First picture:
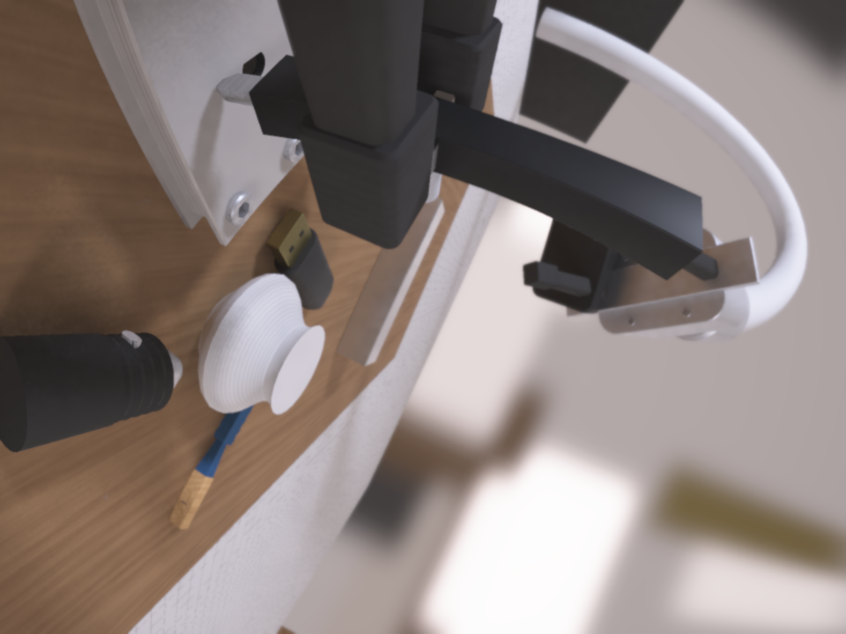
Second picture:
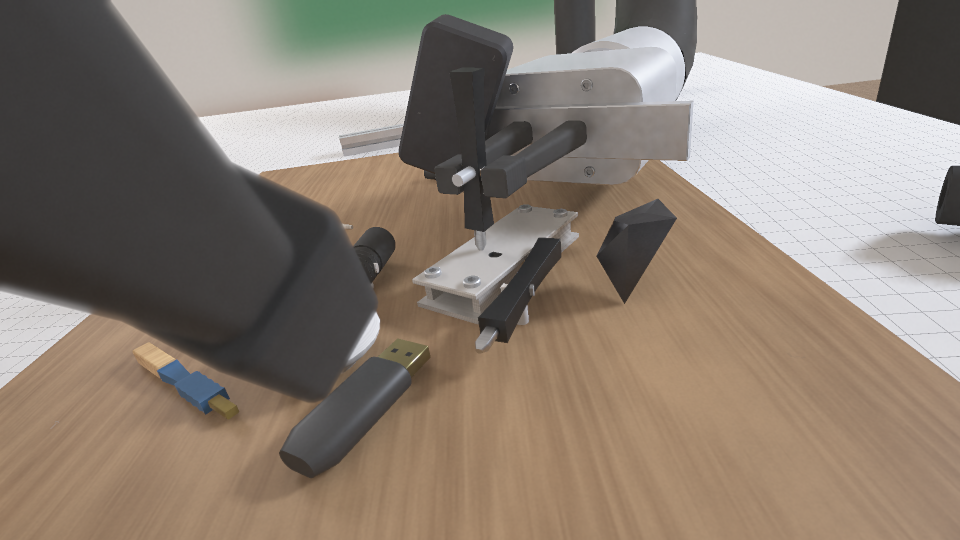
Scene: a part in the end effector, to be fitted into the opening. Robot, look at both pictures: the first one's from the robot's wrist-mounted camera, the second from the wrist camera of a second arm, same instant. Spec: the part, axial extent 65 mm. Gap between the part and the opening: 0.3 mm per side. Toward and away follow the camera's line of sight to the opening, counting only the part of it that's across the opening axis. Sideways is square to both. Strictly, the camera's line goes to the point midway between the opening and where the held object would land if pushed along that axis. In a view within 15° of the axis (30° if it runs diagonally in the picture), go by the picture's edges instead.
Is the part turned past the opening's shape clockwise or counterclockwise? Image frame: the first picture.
counterclockwise

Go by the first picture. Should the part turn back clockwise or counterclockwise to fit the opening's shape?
clockwise

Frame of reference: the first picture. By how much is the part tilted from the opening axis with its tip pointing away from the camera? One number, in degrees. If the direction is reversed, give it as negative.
-3

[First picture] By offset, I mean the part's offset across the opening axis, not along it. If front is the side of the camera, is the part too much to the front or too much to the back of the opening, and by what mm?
Too much to the front, 6.5 mm.

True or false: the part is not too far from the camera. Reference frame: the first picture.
True

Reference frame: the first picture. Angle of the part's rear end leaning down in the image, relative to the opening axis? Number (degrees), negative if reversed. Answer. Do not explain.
-3

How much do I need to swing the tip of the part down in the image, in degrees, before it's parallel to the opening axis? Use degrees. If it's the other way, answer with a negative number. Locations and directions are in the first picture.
-3

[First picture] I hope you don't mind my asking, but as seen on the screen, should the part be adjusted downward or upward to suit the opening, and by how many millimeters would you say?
Upward, 3.9 mm

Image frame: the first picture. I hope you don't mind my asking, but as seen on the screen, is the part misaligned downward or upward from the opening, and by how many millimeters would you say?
Downward, 3.9 mm
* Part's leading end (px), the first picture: (220, 85)
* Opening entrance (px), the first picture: (254, 66)
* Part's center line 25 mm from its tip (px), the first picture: (375, 117)
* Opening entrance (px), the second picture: (495, 254)
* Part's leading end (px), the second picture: (481, 249)
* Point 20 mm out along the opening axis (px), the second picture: (488, 204)
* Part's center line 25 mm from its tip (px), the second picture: (476, 188)
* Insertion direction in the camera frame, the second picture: [0.13, 0.88, 0.46]
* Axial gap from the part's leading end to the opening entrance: 0.2 mm
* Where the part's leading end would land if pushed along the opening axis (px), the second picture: (481, 249)
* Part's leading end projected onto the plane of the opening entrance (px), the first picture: (219, 85)
